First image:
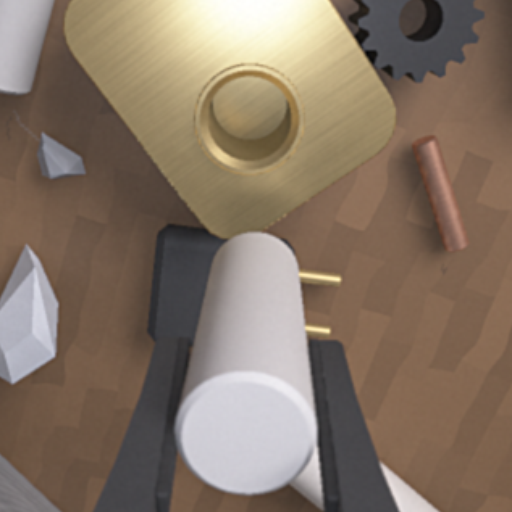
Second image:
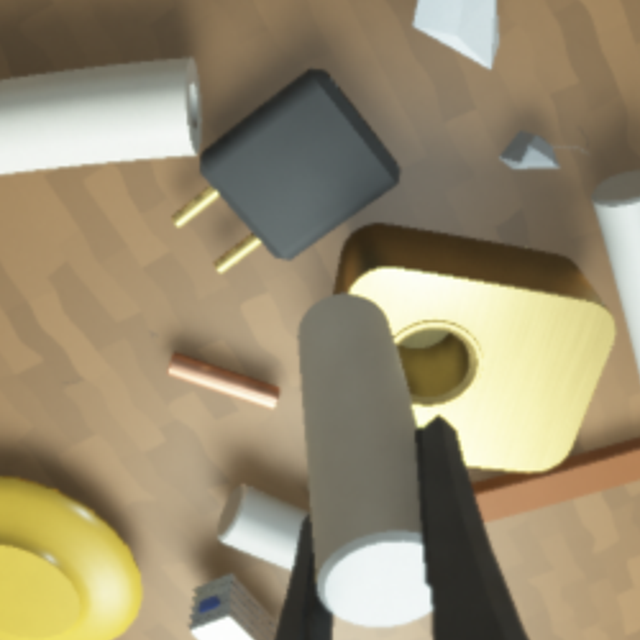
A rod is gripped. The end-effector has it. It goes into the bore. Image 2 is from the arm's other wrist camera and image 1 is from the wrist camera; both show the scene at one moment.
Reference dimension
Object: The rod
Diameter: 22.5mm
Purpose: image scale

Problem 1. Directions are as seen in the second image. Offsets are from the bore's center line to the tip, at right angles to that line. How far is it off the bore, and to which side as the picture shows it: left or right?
20.8 mm to the left

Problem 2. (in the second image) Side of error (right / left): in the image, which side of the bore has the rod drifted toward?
Left

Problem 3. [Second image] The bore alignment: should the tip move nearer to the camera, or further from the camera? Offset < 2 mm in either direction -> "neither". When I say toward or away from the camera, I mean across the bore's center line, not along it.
Further

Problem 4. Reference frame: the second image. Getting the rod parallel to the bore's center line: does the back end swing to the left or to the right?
Left

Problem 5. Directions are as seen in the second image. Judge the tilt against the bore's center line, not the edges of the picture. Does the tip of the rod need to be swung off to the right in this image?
Yes.

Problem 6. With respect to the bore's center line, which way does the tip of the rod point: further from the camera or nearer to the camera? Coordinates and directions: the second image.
Nearer

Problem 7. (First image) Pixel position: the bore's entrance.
(249, 121)

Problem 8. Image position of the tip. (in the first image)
(254, 273)

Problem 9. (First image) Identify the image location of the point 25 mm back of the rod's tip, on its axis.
(252, 308)

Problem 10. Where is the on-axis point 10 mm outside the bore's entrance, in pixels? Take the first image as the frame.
(249, 128)

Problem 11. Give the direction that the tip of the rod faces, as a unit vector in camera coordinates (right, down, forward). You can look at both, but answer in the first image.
[0.05, -0.34, 0.94]

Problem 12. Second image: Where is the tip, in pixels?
(344, 332)

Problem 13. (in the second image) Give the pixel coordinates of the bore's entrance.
(432, 367)

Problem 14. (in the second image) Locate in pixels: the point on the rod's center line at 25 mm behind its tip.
(354, 391)

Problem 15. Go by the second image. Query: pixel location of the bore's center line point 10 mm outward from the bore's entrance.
(436, 386)

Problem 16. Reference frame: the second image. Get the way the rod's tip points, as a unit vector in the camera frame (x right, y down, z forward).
[-0.10, -0.57, 0.81]

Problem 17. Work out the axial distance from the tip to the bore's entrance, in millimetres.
22.1

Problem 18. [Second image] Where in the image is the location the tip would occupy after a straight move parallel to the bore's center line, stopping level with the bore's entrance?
(340, 293)

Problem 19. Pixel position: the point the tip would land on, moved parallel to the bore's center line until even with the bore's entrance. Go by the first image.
(254, 244)

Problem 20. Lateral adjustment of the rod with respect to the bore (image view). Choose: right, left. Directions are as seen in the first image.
Left

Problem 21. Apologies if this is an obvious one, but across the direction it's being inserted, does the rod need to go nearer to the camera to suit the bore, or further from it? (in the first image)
nearer

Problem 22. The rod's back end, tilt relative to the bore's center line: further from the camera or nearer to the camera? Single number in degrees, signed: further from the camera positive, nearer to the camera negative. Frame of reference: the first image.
-3

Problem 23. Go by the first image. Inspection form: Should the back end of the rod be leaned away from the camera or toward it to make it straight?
The back end should be leaned 3° away from the camera.
